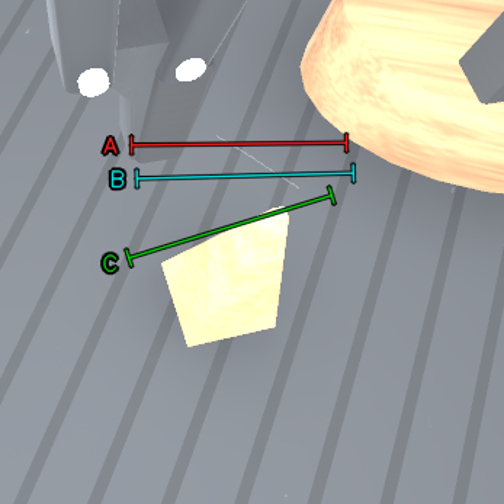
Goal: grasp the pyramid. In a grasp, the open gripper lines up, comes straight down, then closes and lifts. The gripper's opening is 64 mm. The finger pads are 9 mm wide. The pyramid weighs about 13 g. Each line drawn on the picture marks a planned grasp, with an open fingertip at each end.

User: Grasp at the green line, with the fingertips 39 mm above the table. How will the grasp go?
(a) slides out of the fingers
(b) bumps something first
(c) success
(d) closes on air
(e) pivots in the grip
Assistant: c
